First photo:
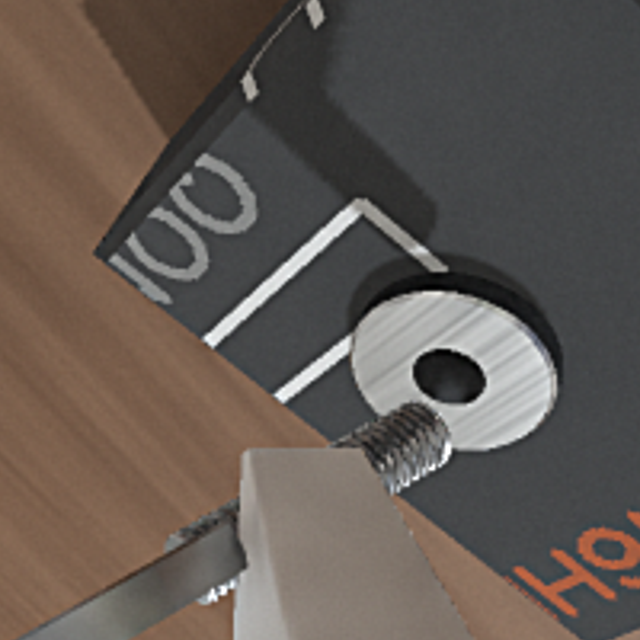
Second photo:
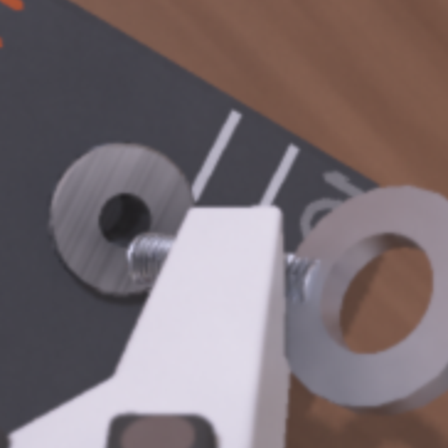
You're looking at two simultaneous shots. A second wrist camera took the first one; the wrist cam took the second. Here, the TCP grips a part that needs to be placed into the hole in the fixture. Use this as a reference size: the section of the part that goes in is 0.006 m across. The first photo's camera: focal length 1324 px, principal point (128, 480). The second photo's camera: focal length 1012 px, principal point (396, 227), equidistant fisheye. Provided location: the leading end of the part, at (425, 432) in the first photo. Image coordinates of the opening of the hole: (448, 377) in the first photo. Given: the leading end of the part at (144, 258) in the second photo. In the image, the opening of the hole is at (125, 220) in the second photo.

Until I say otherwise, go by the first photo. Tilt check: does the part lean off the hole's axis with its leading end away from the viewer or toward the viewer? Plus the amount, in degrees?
Away, 1°
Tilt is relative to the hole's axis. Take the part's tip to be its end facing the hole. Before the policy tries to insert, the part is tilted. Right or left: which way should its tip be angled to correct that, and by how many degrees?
Left, 30 degrees
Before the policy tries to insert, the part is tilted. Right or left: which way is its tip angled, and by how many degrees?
Right, 30 degrees
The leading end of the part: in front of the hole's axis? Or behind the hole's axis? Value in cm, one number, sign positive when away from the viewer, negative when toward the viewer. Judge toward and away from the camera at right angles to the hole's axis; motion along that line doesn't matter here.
-0.3
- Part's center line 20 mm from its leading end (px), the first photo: (238, 540)
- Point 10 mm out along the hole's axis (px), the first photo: (418, 455)
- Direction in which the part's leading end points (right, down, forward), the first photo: [0.80, -0.42, 0.43]
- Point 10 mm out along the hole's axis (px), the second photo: (143, 228)
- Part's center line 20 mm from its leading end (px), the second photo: (283, 282)
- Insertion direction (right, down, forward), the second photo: [-0.46, -0.10, 0.88]
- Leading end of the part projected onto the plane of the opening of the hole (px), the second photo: (125, 247)
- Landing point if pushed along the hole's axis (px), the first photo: (457, 350)
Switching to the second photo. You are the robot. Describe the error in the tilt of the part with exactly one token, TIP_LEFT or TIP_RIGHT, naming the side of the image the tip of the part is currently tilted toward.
TIP_LEFT
